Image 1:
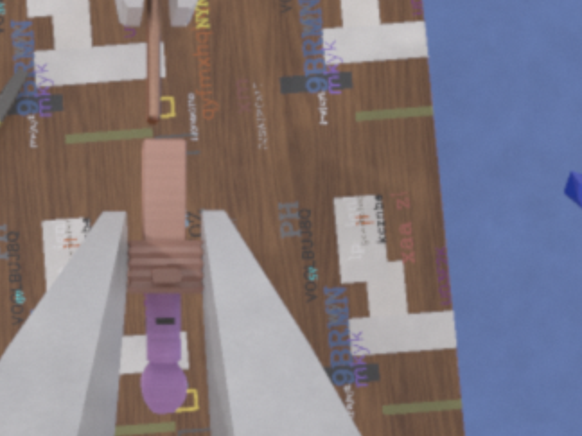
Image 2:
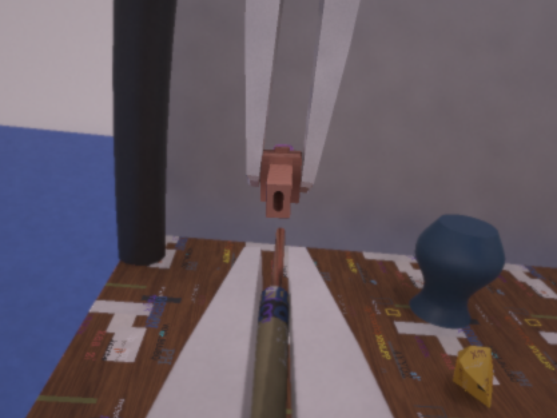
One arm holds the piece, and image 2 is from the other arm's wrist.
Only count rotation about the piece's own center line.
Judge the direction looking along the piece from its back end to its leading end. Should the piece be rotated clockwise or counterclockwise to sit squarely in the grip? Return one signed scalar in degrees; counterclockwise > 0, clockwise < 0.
5
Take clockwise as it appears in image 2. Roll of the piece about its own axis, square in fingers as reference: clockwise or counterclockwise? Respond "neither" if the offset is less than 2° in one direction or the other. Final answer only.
counterclockwise
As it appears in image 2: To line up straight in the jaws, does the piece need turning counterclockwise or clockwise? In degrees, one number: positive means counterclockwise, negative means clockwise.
-5
